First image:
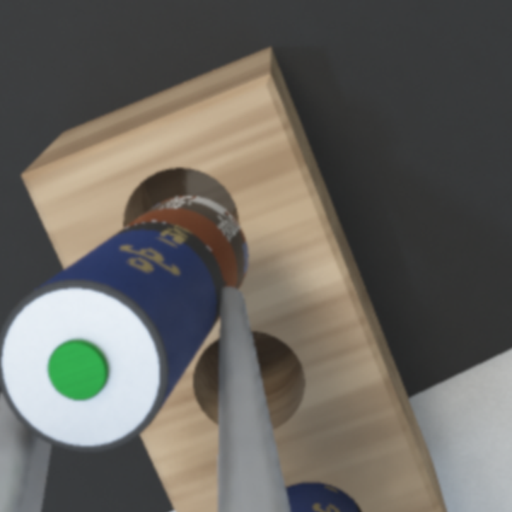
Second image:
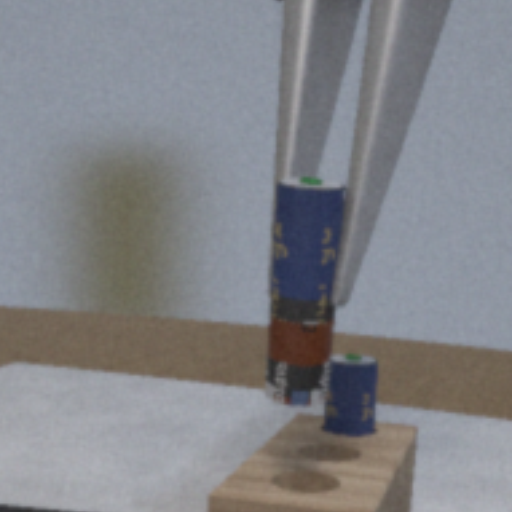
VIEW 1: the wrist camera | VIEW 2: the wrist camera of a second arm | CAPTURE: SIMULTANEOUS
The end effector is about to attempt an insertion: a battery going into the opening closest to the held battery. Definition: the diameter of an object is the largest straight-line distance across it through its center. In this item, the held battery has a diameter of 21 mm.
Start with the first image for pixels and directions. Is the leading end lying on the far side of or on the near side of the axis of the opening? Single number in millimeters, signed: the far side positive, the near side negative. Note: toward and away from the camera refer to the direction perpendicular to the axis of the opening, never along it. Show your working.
The first image: leading end at [189, 254], opening at [181, 224]
The second image: leading end at [296, 395], opening at [306, 481]
Let g be the gap along the axis, d the offset away from the first image's camera, and s the offset to the right in the first image
s ≈ 3.1 mm
In the first image it looks 4.6 mm out along the axis: 0.27 g + 0.96 d - 0.02 s = 4.6
In the second image it looks 28.1 mm out along the axis: 0.95 g + 0.2 d + 0.24 s = 28.1
Solving: g = 29.5 mm, d = -3.4 mm
So: -3.4
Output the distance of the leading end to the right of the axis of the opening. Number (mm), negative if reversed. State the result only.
3.1
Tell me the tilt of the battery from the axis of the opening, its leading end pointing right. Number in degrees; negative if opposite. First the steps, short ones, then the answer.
Leading end at [189, 254]
50 mm back along its center line: [121, 325]
If it were straight, that would be at [163, 361]
The difference has a component of 50.1 px left
At about 7.49 px/mm, that's 50.1 / 7.49 = 6.7 mm
Its back end leans asin(6.7 / 50) = 8° that way, so its leading end points right
So: 8
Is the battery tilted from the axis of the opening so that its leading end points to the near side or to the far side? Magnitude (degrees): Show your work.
Leading end at [189, 254]
50 mm back along its center line: [121, 325]
If it were straight, that would be at [163, 361]
The difference has a component of 21.9 px to the near side
At about 6.96 px/mm, that's 21.9 / 6.96 = 3.1 mm
Its back end leans asin(3.1 / 50) = 4° that way, so its leading end points to the far side
So: far side, 4°
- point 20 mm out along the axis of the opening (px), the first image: [172, 252]
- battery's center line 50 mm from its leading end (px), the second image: [307, 246]
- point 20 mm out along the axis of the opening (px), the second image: [309, 424]
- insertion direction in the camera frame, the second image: [-0.02, 0.96, 0.29]
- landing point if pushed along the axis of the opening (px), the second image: [292, 480]
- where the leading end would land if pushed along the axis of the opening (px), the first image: [200, 212]
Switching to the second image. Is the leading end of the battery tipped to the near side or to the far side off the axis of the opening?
far side
